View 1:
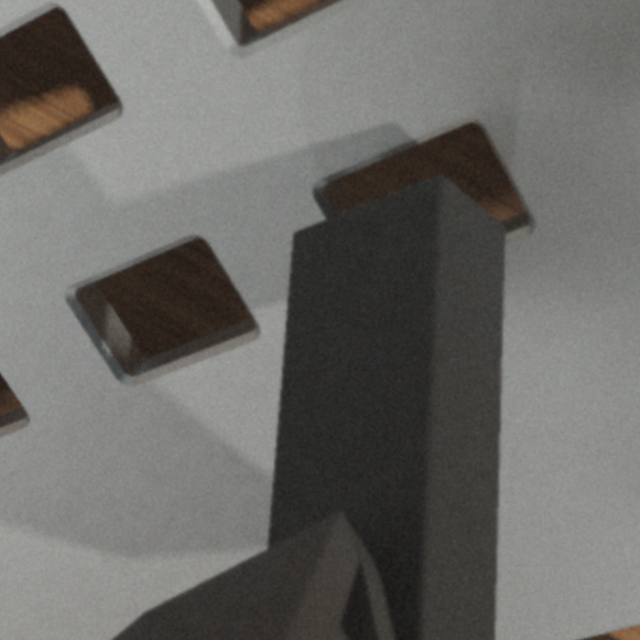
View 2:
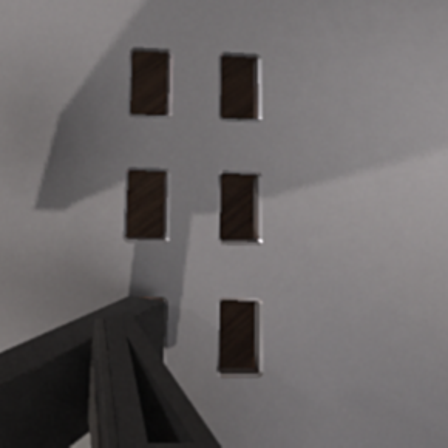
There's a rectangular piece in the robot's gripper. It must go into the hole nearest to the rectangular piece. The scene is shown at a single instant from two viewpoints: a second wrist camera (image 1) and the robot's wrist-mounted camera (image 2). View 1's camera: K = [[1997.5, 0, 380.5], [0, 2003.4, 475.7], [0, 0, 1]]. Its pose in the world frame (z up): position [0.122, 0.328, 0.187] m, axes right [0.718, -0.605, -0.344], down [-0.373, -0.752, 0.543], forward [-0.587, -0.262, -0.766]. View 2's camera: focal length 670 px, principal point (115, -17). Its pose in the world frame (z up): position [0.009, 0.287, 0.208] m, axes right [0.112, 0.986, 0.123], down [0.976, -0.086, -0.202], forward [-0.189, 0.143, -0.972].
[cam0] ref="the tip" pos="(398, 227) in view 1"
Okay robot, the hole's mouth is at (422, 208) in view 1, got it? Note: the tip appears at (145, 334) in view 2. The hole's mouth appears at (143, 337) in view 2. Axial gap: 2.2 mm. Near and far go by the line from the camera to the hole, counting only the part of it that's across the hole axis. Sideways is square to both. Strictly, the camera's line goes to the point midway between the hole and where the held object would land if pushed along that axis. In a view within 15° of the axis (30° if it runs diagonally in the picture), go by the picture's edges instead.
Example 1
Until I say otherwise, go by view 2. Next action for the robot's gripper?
Swing the rectangular piece's back end 26.2° to the right and 19.8° further from the camera, pivoting on its tip. Shift the rectangular piece 0.5 mm to the left and 0.9 mm further from the camera. Then slide it straight in.
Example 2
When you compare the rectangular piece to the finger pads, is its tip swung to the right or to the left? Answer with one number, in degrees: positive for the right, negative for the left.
32.3
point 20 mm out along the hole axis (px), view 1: (312, 355)
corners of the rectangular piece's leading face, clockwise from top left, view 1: (290, 229), (442, 169), (508, 225), (358, 280)
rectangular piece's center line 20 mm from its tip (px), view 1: (384, 496)
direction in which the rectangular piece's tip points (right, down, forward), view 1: [0.05, -0.89, 0.45]
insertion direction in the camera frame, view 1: [0.34, -0.54, 0.77]
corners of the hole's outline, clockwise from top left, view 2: (123, 299), (165, 300), (163, 375), (121, 375)
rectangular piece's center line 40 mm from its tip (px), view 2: (29, 403)
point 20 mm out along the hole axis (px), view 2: (164, 376)
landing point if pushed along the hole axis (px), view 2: (143, 330)
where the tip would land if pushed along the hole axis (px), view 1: (409, 213)
